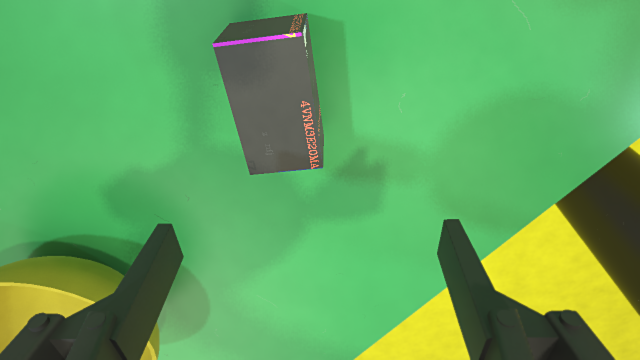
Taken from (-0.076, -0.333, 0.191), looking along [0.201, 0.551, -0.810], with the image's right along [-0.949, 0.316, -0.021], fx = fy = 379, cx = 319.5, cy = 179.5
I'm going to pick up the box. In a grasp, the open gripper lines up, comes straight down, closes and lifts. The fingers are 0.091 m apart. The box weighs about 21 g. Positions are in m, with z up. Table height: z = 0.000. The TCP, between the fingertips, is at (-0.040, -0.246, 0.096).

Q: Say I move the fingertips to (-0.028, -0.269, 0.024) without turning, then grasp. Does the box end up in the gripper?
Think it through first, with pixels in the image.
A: Open fingertips: (179, 105) and (370, 99)
Their height above the table: 0.024 m
Way in: clear.
The fingers overlap it by 0.009 m from their tips.
Width at the pads: 0.038 m
Once gripped, the pads press on it about 5° from head-on.
Weight: about 21 g
Center of mass: (277, 97), 0.001 m horizontally from the middle of where it's gripped
The pads can hold that.
Answer: Yes

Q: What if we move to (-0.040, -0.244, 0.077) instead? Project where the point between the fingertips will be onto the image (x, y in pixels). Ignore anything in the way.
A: (311, 207)

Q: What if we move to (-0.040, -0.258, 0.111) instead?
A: (291, 247)

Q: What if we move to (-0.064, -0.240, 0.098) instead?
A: (378, 240)

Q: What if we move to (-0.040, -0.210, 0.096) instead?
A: (337, 300)
